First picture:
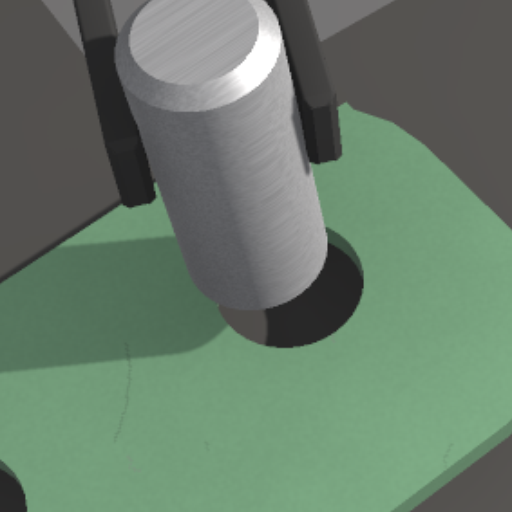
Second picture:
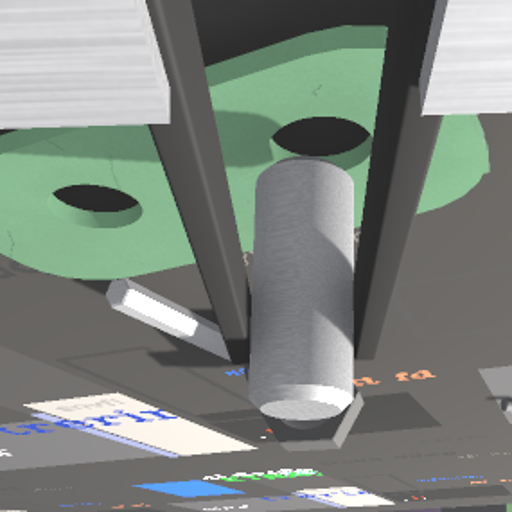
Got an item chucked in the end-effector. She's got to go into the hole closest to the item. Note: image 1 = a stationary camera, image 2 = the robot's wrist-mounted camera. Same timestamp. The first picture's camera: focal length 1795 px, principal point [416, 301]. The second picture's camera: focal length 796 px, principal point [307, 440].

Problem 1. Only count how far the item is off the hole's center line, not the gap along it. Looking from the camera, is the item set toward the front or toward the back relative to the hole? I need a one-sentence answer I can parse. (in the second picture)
It is set toward the front.
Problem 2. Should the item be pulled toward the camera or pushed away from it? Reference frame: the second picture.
pushed
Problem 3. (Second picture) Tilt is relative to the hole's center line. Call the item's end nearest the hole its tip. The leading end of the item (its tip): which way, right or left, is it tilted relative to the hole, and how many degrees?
Right, 2.2°
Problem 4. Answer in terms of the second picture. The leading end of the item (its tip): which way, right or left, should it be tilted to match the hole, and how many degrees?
Left, 2.2°
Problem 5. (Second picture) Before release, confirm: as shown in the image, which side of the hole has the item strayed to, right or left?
Left
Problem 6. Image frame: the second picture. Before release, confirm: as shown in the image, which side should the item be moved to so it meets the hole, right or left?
Right
